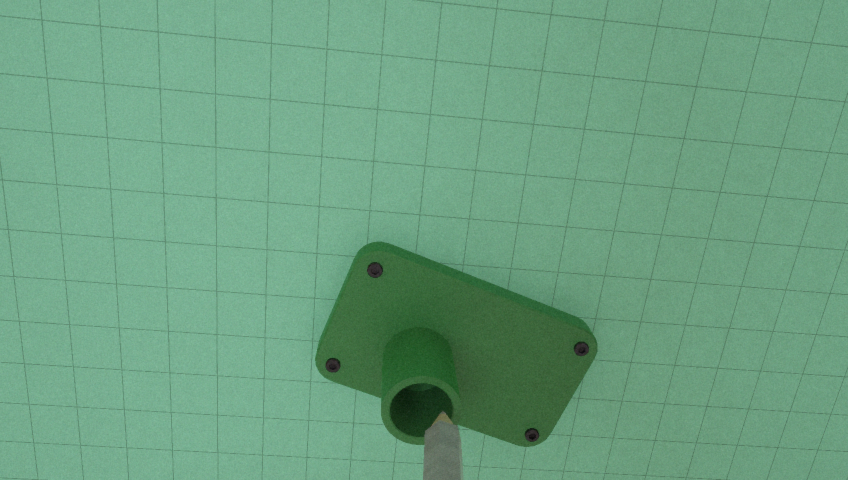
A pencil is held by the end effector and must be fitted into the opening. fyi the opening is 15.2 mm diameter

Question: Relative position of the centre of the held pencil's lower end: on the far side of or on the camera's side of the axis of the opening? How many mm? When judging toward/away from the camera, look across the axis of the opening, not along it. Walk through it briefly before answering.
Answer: Leading end at [442, 413], opening at [421, 411]
Gap along the axis ≈ 1.7 mm
Pushed straight in, it lands at [442, 408]
Its miss has a component of 0.3 px towards the camera
Scale that way ≈ 3.55 px/mm
Offset = 0.3 / 3.55 = 0.1 mm
Final answer: Camera's side, 0.1 mm

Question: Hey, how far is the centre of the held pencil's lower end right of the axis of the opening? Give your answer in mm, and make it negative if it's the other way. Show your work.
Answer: Leading end at [442, 413], opening at [421, 411]
Gap along the axis ≈ 1.7 mm
Pushed straight in, it lands at [442, 408]
Its miss has a component of 21.1 px right
Scale that way ≈ 4.17 px/mm
Offset = 21.1 / 4.17 = 5.1 mm
Final answer: 5.1

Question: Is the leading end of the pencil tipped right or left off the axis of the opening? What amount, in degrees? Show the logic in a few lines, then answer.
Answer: Leading end at [442, 413]
20 mm back along its center line: [443, 462]
If it were straight, that would be at [449, 469]
The difference has a component of 5.8 px left
At about 4.81 px/mm, that's 5.8 / 4.81 = 1.2 mm
Its back end leans asin(1.2 / 20) = 3° that way, so its leading end points right
Final answer: Right, 3 degrees

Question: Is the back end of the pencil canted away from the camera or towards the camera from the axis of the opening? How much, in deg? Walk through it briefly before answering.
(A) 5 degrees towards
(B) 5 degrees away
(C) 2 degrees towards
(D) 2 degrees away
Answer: If it were straight, the pencil would be seen about 35° from end-on
It's seen about 30° from end-on
Its back end leans 35 - 30 = 5° towards the camera, so its leading end points away from the camera
Final answer: A

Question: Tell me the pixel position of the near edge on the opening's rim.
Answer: [418, 384]

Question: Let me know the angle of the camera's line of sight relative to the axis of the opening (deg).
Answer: 35 degrees

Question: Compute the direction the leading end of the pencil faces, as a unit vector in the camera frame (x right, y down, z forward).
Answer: [0.02, -0.25, 0.97]
